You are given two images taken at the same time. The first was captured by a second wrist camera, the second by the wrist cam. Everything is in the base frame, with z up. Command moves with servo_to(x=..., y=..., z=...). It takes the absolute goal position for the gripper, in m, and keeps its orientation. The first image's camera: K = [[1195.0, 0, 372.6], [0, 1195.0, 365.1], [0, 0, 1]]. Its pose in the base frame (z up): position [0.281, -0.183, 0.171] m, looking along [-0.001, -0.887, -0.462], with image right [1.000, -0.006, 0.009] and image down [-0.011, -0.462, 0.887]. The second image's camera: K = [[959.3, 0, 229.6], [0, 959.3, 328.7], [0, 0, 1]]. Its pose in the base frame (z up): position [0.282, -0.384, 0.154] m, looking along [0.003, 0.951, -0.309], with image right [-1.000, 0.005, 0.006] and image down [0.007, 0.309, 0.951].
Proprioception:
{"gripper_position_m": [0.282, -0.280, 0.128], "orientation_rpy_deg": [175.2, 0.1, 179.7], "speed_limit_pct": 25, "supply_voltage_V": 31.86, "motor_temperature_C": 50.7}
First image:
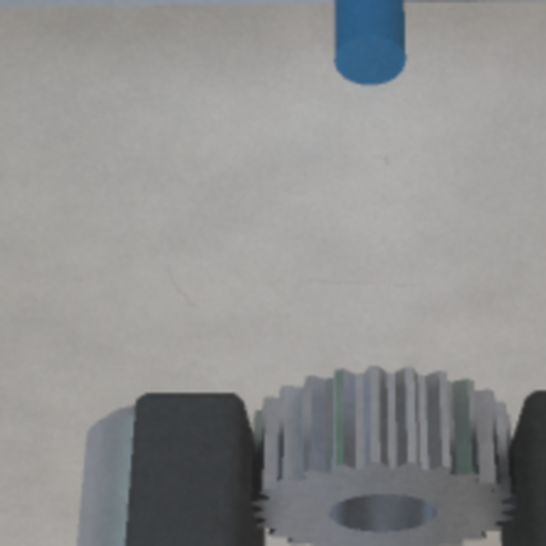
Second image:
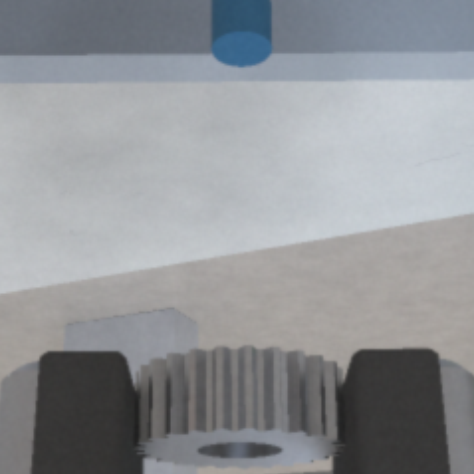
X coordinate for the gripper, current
0.282 m

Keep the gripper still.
servo_to(x=0.282, y=-0.280, z=0.128)
